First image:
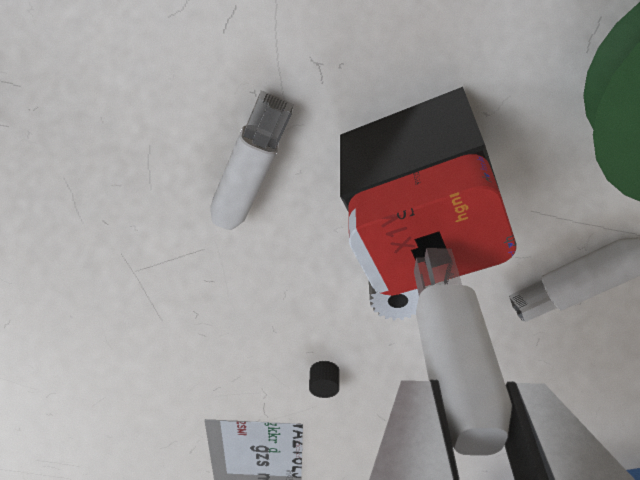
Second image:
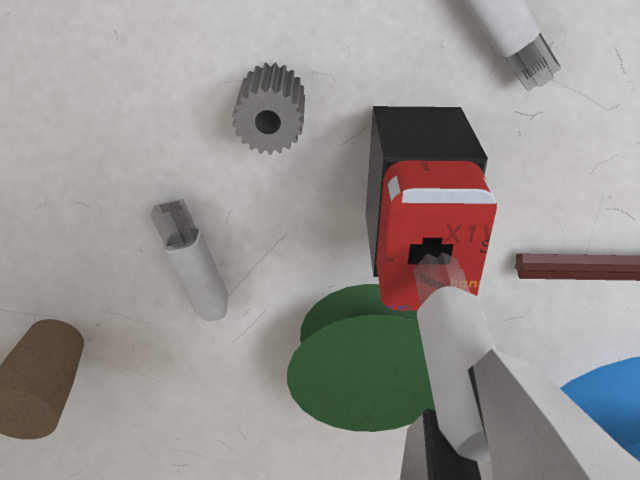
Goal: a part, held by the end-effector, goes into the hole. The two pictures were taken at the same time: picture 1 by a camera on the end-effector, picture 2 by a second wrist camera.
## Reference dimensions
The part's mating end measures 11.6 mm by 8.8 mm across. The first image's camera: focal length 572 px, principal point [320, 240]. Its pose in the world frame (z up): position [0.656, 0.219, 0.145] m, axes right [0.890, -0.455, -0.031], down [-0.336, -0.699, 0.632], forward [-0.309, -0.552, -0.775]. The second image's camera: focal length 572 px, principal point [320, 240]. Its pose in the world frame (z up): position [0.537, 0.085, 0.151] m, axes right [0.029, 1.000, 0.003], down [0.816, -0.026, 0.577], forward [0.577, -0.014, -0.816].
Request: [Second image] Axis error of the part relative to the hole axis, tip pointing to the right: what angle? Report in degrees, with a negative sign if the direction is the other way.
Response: +1

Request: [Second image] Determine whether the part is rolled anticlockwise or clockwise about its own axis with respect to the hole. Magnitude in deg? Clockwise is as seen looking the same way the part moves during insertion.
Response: 27° clockwise

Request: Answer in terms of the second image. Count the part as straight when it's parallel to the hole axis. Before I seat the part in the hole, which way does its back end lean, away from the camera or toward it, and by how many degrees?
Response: Away from the camera, by 3 degrees.

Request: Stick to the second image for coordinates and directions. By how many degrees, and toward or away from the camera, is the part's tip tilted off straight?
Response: 3 degrees, toward the camera.
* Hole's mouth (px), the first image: [433, 250]
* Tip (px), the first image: [435, 264]
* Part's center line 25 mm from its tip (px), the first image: [452, 333]
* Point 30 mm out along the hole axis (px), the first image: [448, 331]
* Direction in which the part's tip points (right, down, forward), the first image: [-0.01, -0.61, 0.79]
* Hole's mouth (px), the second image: [430, 254]
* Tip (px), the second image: [437, 268]
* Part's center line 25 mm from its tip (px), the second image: [455, 337]
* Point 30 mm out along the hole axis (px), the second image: [450, 329]
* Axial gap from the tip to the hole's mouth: 6.7 mm
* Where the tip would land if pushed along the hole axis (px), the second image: [433, 254]
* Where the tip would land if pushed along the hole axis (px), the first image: [432, 248]

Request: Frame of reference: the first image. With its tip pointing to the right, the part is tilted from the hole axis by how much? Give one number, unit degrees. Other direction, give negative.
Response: -2

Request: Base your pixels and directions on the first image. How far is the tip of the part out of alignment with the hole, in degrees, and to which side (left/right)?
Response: 2 degrees, left
